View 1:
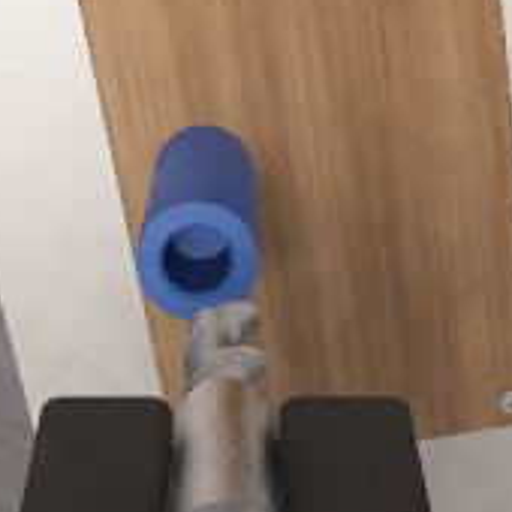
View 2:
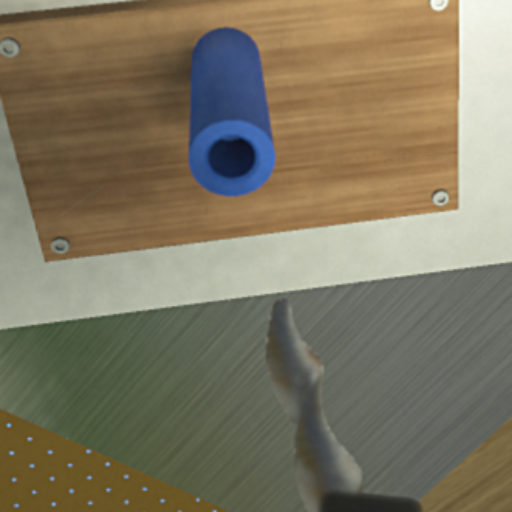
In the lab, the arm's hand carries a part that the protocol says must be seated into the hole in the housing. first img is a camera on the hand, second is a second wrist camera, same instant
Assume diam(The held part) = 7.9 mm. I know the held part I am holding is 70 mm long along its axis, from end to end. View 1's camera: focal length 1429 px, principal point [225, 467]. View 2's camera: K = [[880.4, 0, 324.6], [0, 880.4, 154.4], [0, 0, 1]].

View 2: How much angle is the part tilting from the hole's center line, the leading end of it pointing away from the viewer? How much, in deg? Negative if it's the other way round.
-1

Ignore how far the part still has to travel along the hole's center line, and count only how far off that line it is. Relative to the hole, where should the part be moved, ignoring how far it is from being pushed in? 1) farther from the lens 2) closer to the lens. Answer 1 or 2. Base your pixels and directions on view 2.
2

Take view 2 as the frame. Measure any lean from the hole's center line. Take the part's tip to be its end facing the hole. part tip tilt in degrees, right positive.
-7

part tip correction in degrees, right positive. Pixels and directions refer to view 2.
7
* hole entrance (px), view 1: [196, 262]
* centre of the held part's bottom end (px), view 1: [225, 321]
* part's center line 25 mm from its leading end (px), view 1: [225, 380]
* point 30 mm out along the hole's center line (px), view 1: [190, 336]
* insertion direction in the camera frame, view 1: [0.01, -0.42, 0.91]
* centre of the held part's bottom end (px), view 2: [280, 318]
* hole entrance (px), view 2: [232, 159]
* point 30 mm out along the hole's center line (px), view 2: [237, 245]
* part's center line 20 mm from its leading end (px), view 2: [309, 411]
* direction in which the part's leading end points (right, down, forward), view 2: [-0.24, -0.47, 0.85]
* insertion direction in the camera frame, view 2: [-0.12, -0.47, 0.88]
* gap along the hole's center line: 43.7 mm
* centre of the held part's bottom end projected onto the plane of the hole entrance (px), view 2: [263, 179]
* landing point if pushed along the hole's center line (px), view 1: [227, 216]
